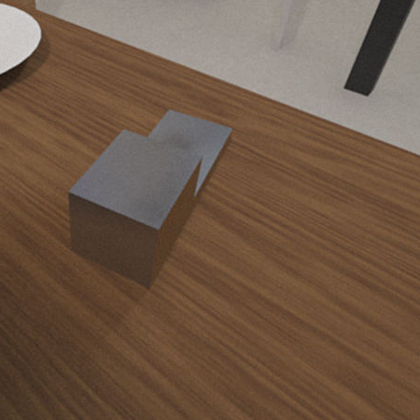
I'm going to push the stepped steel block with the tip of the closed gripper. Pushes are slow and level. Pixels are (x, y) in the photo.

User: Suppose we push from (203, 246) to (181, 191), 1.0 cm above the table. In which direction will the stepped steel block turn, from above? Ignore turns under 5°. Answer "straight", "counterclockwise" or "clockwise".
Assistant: counterclockwise
